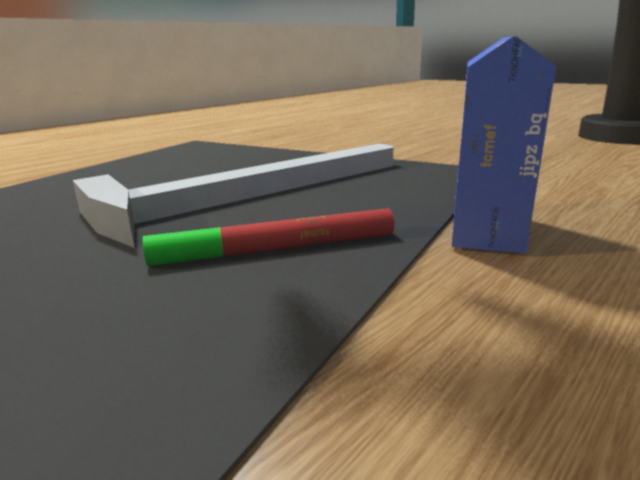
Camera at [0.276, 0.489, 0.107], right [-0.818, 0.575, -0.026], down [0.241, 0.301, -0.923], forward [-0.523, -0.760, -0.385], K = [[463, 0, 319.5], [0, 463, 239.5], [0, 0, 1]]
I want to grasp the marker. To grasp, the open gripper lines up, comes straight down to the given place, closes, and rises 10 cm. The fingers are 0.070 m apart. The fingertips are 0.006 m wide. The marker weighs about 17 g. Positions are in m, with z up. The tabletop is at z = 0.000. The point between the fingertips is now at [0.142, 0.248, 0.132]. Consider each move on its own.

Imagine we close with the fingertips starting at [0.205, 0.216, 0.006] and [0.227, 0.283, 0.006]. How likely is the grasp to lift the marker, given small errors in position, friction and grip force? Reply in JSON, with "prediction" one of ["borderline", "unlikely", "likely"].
{"prediction": "likely"}

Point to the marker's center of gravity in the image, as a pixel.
[274, 235]

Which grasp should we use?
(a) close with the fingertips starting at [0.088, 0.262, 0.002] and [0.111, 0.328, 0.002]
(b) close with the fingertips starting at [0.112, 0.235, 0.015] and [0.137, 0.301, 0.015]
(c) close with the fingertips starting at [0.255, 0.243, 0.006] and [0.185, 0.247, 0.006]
(a)

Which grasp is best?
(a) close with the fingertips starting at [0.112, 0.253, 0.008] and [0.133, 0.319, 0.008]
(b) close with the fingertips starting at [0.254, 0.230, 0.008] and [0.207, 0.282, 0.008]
(a)

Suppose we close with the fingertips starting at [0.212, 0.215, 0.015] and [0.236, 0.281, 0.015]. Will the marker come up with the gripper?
No.

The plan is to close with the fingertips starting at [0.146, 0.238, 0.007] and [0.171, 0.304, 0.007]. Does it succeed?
Yes

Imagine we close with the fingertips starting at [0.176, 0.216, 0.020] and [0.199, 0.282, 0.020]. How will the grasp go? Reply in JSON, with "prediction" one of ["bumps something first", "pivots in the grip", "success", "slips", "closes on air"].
{"prediction": "closes on air"}

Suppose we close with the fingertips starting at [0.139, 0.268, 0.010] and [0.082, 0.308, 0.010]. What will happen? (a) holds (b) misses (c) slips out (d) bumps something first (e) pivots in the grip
d

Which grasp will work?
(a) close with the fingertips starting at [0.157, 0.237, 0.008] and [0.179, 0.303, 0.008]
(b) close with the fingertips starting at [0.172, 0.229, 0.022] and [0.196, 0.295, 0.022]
(a)
